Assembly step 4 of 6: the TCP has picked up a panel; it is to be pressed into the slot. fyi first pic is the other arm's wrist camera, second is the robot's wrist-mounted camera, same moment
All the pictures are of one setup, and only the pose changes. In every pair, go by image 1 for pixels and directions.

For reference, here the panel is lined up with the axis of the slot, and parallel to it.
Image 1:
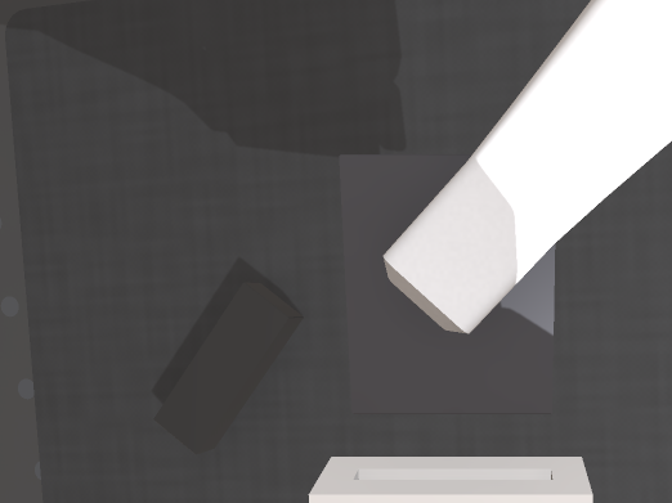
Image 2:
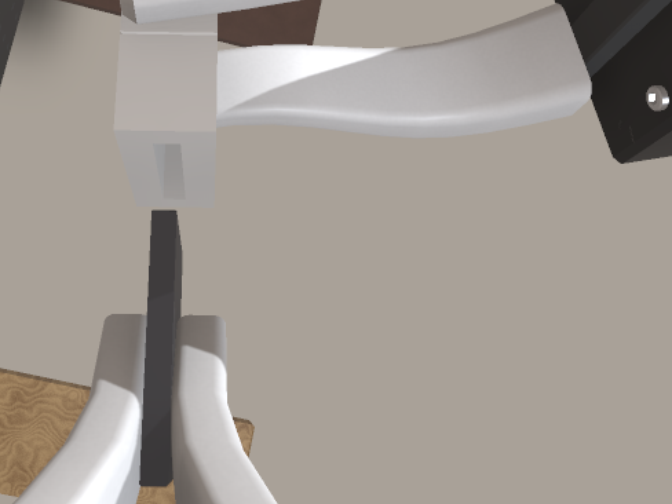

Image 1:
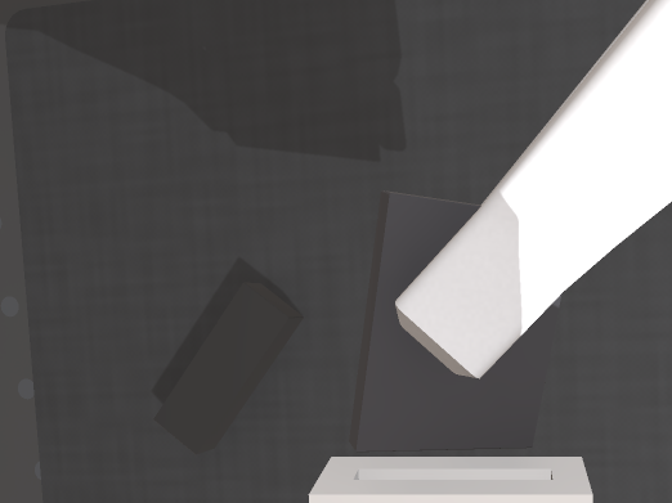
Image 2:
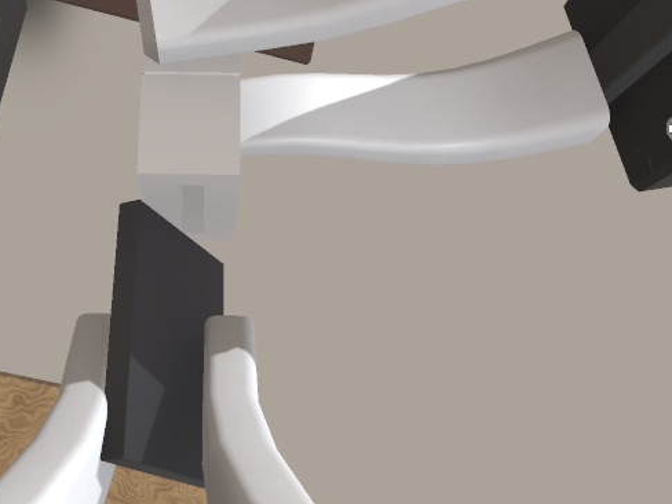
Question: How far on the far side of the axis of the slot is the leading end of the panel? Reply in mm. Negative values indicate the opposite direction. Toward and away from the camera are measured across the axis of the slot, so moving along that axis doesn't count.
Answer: 2.6
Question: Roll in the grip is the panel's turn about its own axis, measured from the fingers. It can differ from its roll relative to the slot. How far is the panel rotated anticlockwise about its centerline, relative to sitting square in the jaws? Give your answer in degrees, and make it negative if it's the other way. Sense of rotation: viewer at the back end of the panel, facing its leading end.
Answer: 27
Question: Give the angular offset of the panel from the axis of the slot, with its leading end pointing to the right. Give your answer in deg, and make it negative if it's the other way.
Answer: -10
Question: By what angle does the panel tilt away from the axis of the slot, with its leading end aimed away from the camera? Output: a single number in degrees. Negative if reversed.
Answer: 1

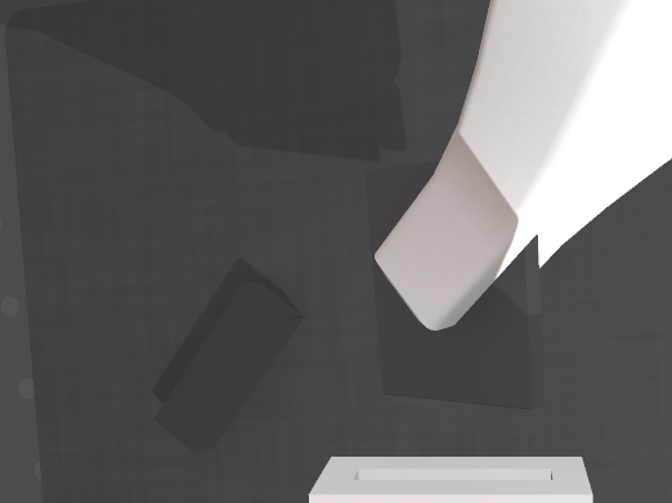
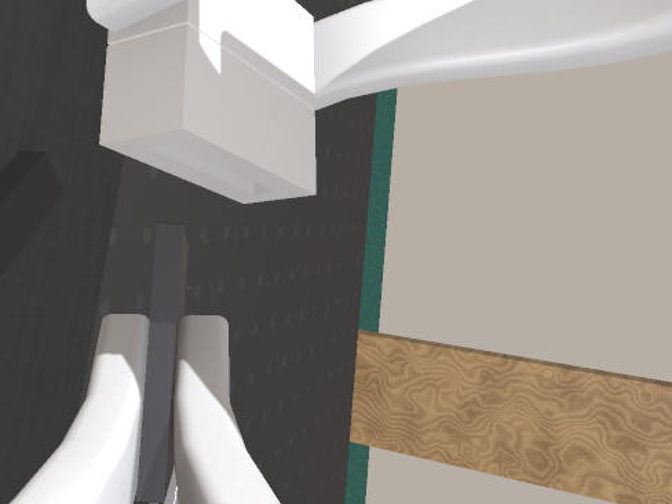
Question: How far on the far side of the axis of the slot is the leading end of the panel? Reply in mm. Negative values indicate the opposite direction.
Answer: 7.5
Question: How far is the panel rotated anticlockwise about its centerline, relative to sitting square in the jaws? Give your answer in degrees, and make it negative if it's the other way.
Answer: 0
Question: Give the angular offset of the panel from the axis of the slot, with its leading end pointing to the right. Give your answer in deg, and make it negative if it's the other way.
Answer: 3
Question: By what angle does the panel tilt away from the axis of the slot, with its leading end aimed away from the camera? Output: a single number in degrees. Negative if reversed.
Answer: -4

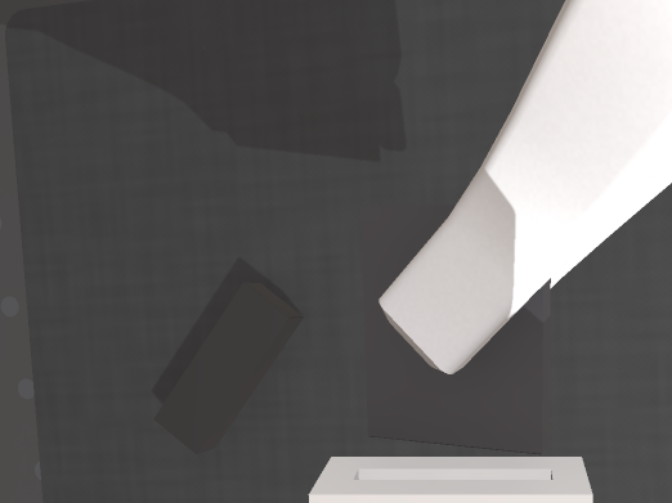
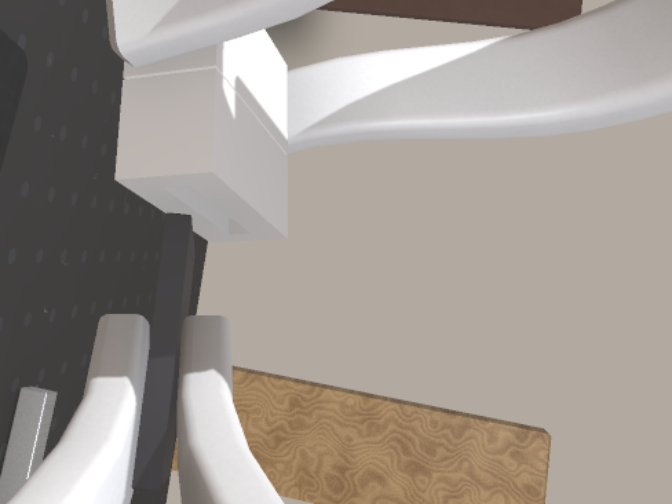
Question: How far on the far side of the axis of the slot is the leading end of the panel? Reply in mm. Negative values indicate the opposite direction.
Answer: 4.8
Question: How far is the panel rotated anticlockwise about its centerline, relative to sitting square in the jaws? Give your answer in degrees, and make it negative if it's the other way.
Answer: 0
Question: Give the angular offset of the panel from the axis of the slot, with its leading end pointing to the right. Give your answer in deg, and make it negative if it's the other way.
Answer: 0
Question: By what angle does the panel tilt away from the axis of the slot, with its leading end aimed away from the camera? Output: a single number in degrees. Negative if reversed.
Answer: -4

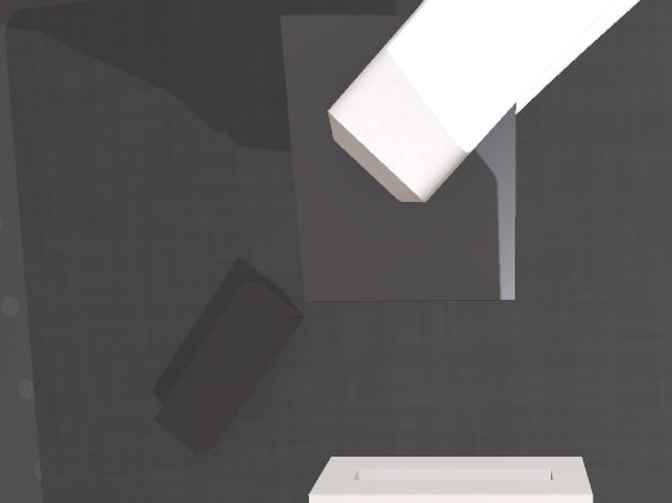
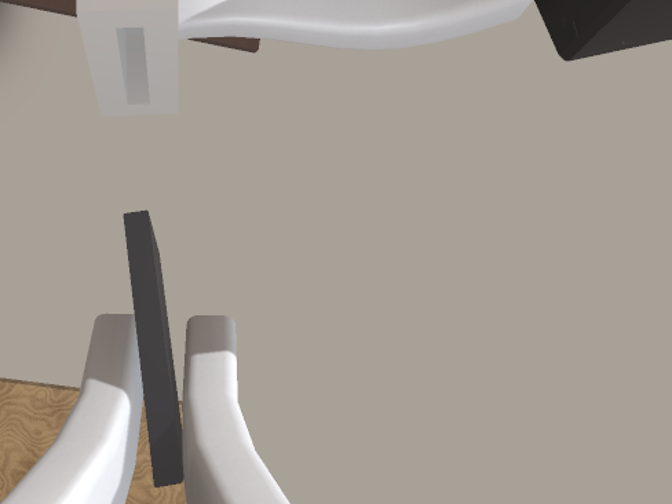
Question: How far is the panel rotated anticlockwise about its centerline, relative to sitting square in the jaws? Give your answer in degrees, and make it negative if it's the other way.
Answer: 0
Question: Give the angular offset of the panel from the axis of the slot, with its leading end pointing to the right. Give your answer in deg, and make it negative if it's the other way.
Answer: 1
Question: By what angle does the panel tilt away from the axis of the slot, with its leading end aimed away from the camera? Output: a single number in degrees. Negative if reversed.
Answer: 5

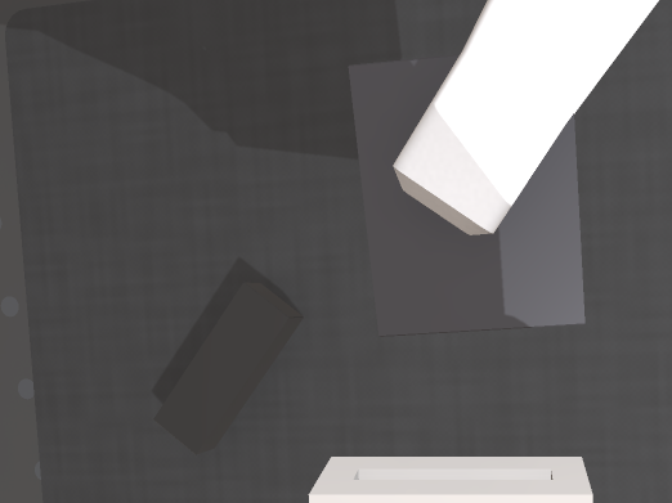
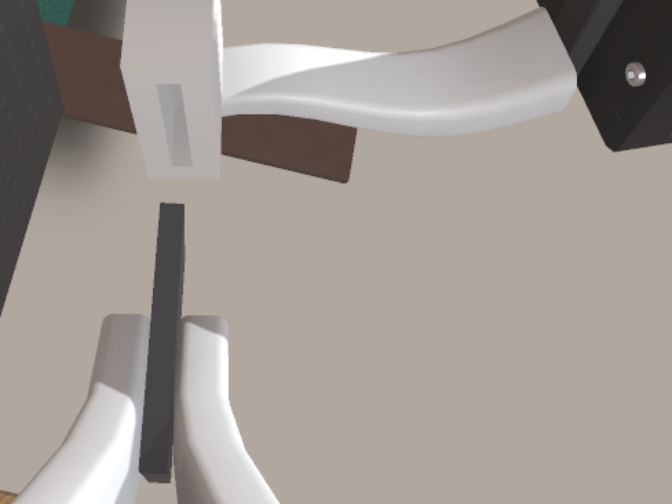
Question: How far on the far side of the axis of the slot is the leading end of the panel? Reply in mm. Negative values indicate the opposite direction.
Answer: -1.3
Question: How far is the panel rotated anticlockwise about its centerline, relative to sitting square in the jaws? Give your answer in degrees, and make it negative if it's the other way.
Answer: -1
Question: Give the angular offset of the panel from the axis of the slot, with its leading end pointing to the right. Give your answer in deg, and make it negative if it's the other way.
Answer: 4
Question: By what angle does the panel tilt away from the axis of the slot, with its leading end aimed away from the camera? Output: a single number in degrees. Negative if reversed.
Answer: -2
